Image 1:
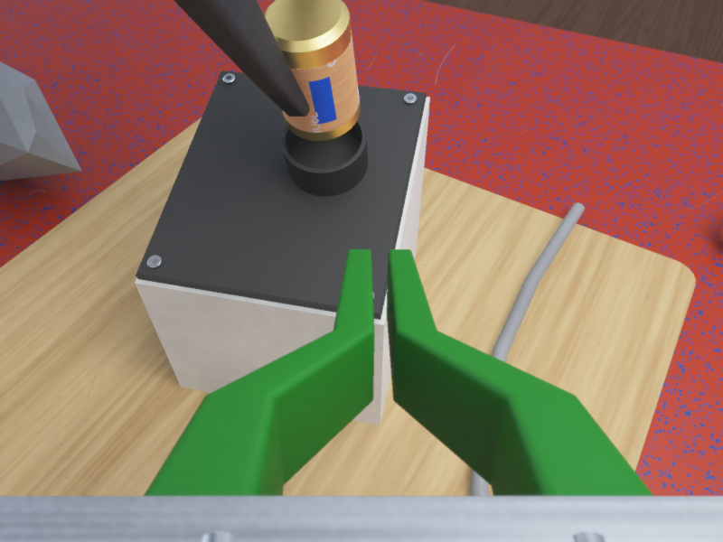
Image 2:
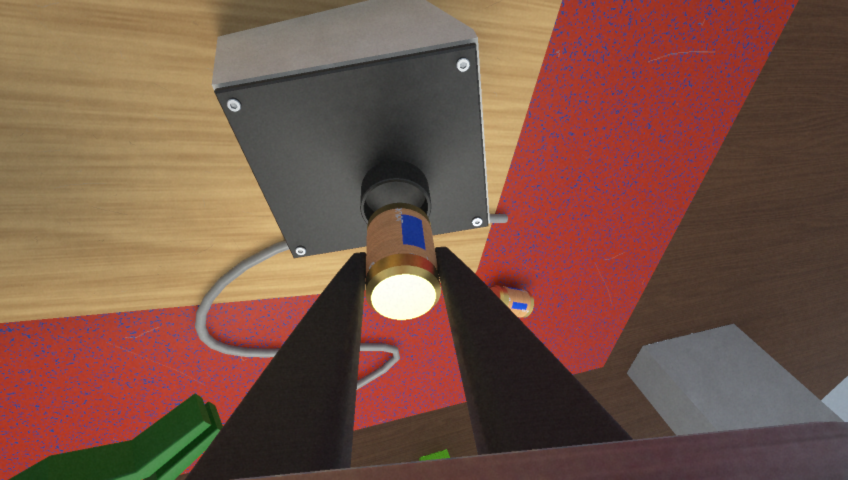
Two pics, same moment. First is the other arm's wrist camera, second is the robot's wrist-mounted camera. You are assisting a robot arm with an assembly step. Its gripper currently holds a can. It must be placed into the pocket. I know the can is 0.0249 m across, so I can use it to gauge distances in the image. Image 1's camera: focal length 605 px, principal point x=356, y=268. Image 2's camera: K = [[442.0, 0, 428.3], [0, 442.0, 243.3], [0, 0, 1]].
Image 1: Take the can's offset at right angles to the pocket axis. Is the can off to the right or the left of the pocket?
It's off to the right.
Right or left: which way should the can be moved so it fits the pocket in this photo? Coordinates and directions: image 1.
left
